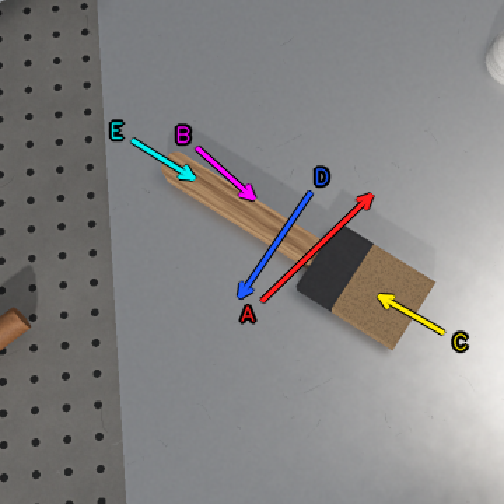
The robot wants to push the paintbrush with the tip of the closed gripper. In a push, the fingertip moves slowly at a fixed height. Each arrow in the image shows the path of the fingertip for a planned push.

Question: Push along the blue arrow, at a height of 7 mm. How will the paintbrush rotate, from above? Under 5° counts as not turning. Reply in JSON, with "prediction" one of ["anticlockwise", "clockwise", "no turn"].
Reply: {"prediction": "anticlockwise"}
